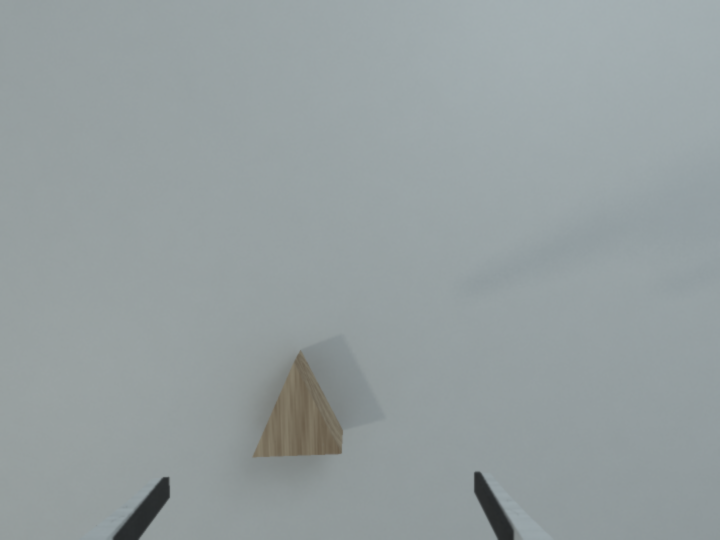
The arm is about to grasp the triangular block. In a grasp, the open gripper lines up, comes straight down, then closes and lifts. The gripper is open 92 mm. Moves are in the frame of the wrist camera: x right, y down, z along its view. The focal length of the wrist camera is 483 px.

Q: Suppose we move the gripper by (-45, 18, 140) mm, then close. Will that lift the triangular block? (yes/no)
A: yes
